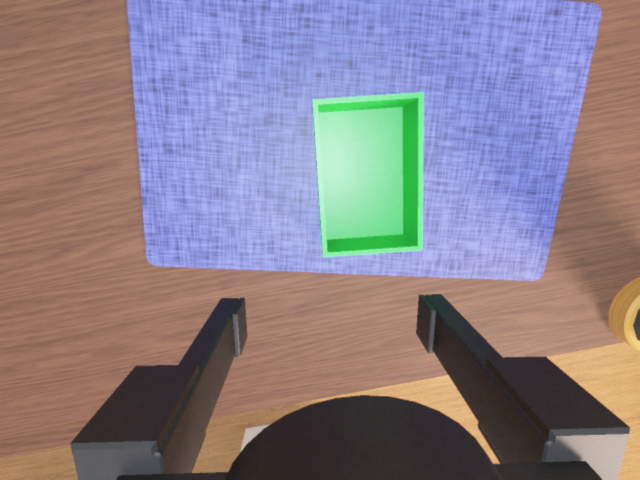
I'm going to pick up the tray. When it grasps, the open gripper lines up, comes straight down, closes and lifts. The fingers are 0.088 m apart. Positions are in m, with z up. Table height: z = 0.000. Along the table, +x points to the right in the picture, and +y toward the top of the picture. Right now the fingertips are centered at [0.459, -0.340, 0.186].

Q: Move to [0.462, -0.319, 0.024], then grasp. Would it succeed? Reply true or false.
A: true

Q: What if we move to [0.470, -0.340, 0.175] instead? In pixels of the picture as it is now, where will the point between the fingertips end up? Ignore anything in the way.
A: [352, 305]

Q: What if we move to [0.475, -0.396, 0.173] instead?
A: [357, 391]
